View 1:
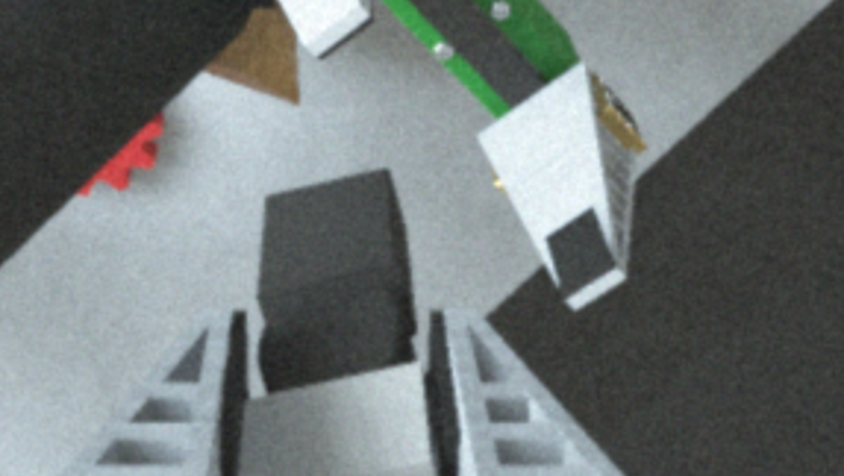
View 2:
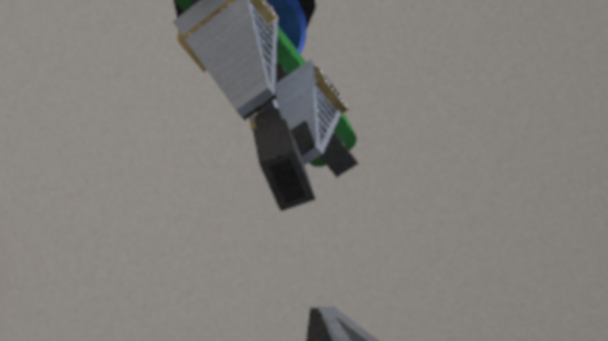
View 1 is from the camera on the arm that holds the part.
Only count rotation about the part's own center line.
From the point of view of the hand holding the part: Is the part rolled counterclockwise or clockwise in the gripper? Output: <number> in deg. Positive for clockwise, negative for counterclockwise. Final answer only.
-15
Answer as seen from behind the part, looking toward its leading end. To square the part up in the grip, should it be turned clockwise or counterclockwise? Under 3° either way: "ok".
clockwise
